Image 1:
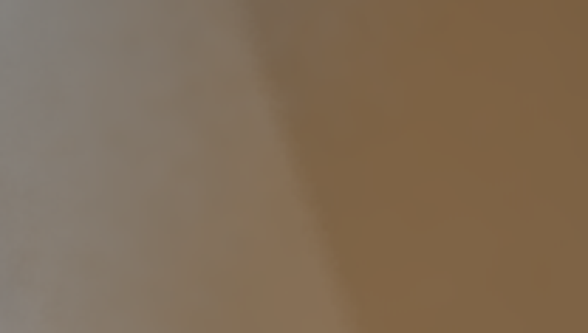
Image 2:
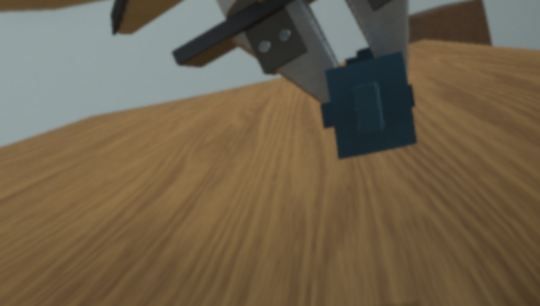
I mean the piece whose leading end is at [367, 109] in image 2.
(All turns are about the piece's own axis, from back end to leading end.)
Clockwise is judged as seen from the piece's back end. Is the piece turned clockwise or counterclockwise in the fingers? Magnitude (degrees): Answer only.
16° counterclockwise
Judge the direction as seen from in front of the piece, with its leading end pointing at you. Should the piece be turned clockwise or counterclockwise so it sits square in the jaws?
Counterclockwise
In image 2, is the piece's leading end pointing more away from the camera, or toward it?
Toward
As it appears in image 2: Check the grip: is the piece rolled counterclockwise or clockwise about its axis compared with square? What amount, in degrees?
16° clockwise
